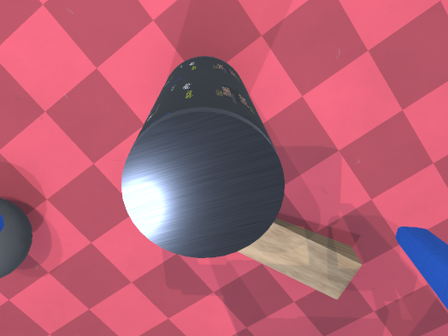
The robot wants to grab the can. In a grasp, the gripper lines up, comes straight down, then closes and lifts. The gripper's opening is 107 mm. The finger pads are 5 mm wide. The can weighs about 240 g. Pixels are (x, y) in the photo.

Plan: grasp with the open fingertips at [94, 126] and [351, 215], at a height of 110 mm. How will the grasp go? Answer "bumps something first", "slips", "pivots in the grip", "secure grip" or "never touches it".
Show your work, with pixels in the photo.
Way in: clear.
The fingers overlap it by 24 mm from their tips.
Width at the pads: 54 mm
Once gripped, the pads press on it head-on.
Weight: about 240 g
Center of mass: [203, 128], 1 mm horizontally from the middle of where it's gripped
The pads can hold that.
Answer: secure grip
